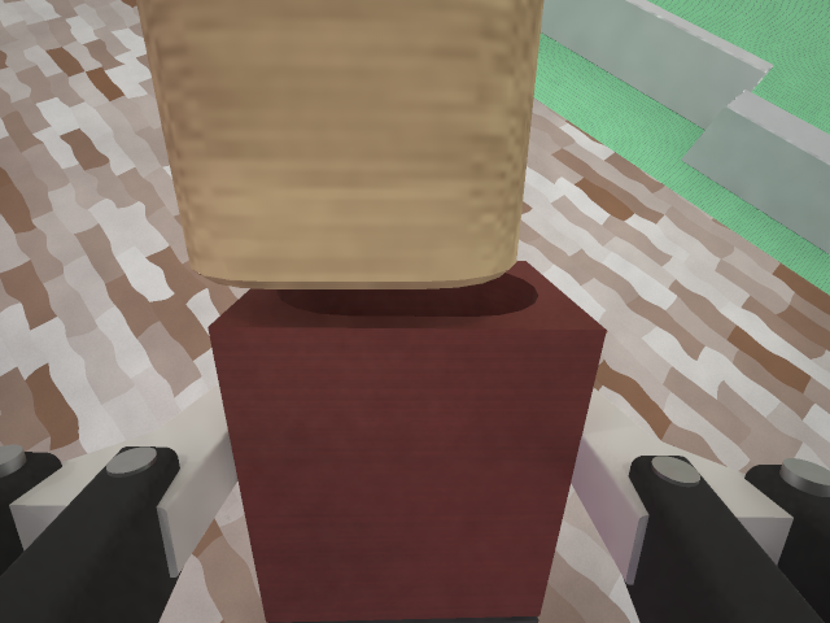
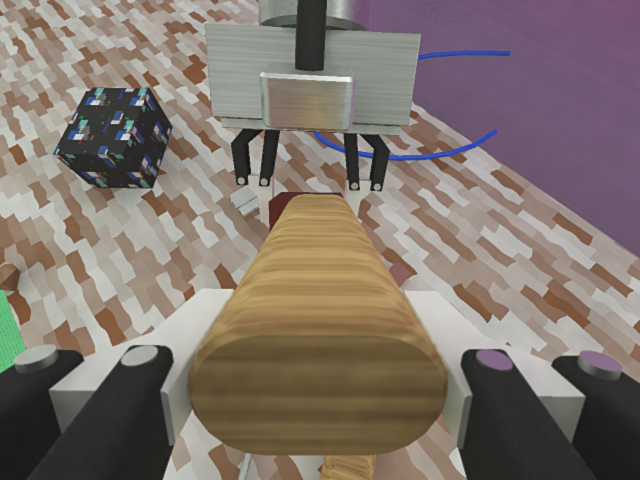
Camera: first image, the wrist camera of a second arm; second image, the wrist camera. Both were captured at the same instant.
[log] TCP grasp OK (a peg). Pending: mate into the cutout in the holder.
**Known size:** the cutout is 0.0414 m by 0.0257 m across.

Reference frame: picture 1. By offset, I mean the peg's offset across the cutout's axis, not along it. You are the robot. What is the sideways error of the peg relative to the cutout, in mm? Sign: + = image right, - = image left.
-7.2 mm
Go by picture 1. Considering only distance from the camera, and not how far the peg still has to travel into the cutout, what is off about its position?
It is too close to the camera
